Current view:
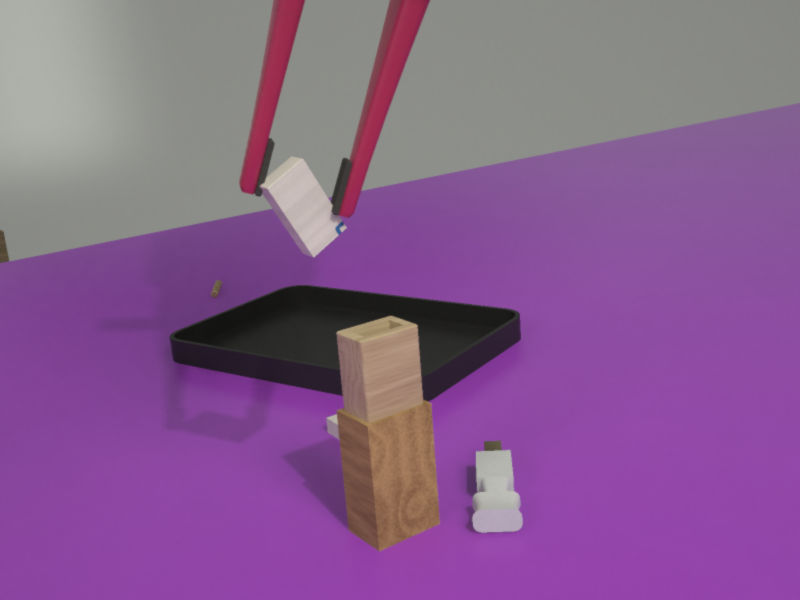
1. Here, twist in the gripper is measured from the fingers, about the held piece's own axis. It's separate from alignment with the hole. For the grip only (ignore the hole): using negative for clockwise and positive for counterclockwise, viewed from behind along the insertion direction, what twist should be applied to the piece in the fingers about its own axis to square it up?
-30°
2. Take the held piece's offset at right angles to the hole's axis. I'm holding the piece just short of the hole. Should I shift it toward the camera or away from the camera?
I should shift it away from the camera.
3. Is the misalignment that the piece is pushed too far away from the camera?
No
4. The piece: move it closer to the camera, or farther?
Farther
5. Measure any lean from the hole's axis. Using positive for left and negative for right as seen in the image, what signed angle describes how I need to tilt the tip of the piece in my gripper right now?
24°
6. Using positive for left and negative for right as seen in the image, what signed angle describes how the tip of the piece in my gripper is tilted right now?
-24°
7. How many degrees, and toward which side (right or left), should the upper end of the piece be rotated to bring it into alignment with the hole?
24° to the right
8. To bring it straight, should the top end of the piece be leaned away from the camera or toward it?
Lean it 17 degrees away from the camera.
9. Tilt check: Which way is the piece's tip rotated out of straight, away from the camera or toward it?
The tip is rotated 17° away from the camera.
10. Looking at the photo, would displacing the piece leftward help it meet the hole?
No
